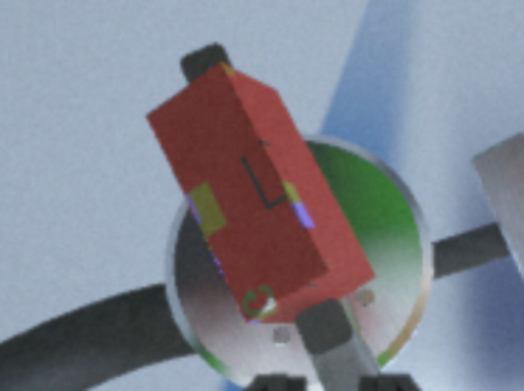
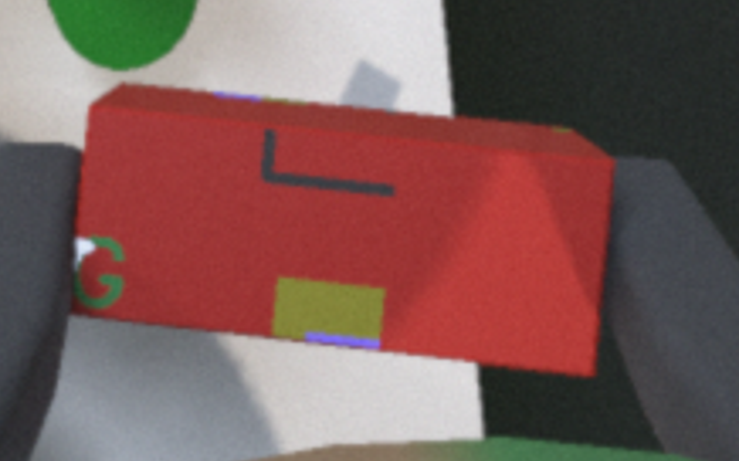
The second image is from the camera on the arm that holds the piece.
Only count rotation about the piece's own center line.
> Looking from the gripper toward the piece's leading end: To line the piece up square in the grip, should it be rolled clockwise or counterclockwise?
counterclockwise
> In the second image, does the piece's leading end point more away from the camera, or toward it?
away
